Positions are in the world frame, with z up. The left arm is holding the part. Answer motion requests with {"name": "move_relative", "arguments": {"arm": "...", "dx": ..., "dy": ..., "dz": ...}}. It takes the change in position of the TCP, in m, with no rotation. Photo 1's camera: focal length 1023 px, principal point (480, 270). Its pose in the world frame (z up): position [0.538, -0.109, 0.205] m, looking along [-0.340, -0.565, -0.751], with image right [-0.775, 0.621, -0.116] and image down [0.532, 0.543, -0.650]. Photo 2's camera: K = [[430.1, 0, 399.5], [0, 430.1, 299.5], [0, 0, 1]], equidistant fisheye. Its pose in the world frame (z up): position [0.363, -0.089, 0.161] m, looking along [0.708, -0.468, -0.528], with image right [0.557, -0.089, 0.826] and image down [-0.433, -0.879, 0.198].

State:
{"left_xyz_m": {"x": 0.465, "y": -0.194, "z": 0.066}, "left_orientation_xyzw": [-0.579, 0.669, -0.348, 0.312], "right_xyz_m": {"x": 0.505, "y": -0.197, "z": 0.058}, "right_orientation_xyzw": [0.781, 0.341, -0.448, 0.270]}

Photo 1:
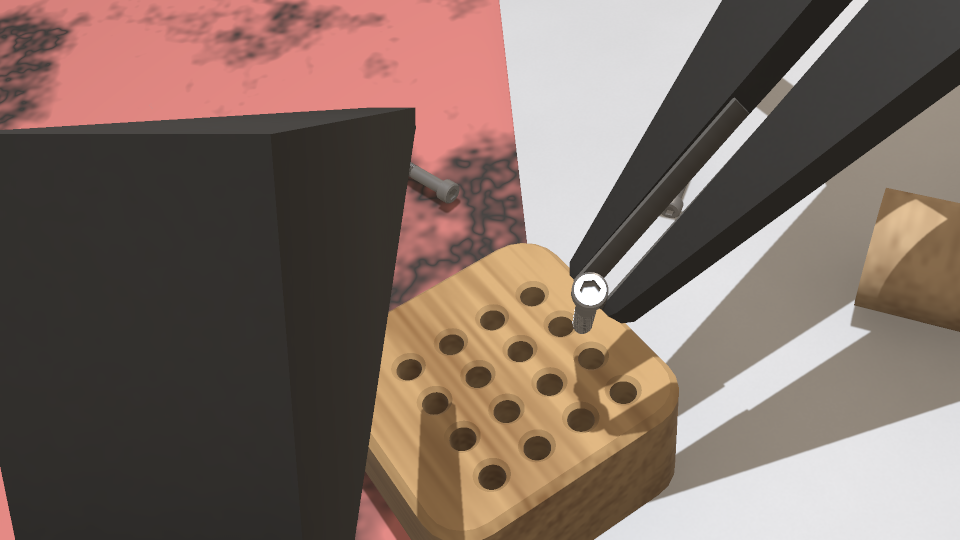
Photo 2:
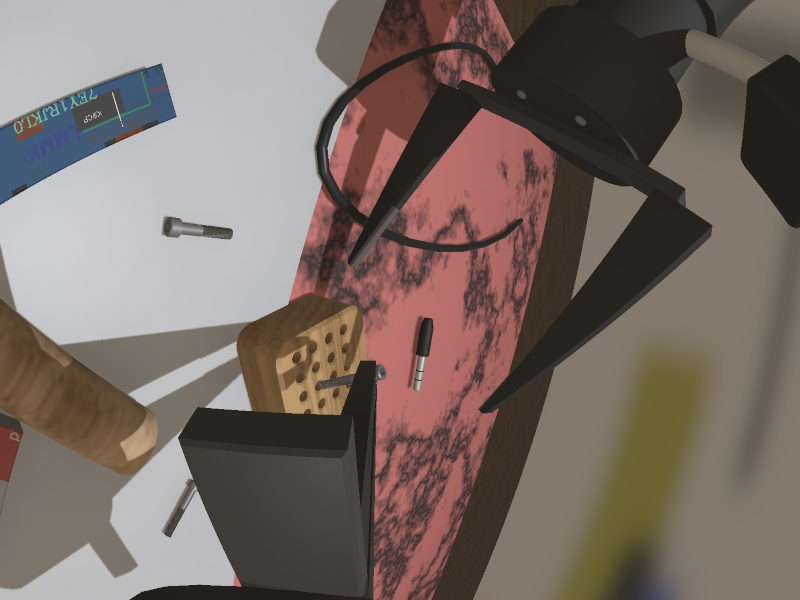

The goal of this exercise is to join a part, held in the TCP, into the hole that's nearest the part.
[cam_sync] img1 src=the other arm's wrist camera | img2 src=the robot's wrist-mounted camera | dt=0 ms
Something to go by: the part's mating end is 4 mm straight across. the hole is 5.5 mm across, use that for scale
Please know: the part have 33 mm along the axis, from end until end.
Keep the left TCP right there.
{"name": "move_relative", "arguments": {"arm": "left", "dx": 0.000, "dy": 0.000, "dz": 0.000}}

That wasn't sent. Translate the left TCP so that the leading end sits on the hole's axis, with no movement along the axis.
{"name": "move_relative", "arguments": {"arm": "left", "dx": -0.002, "dy": 0.000, "dz": 0.000}}
